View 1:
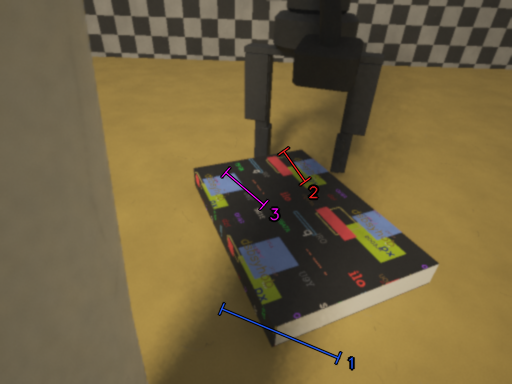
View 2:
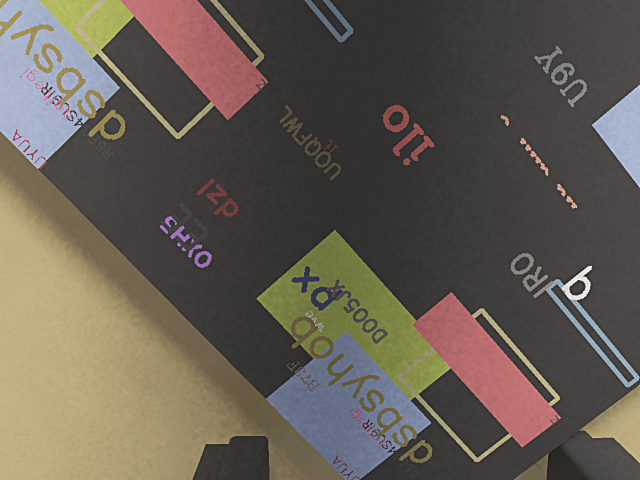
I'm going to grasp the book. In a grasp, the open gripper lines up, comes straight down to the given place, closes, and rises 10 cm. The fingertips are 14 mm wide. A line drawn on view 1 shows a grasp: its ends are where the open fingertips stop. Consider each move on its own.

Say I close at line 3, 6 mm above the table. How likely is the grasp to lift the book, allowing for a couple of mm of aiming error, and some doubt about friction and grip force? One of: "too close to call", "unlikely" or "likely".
unlikely

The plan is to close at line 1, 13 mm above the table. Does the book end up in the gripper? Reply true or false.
false
